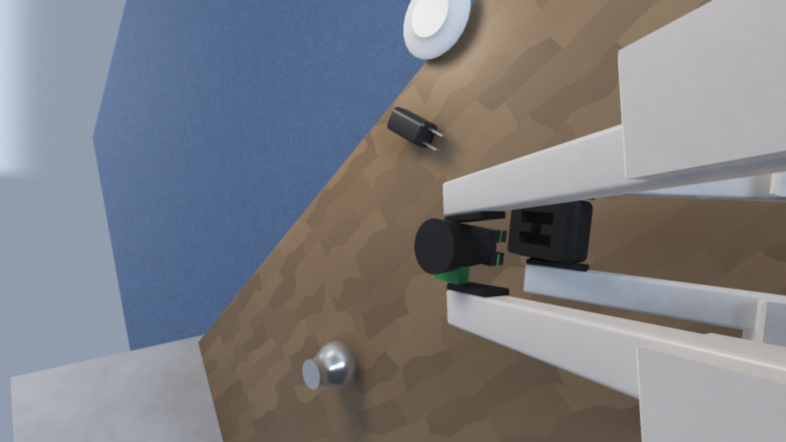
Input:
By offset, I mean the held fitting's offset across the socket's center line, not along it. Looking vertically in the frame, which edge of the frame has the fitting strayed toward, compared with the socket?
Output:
The bottom edge
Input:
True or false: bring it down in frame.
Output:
False
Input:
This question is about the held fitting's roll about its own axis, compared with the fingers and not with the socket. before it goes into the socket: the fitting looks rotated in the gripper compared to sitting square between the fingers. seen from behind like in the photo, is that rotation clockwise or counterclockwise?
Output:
clockwise
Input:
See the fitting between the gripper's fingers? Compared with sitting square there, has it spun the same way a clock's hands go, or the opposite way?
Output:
It has spun the same way as a clock's hands, by 10°.
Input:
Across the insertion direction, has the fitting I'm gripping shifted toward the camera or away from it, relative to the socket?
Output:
It has shifted away from the camera.
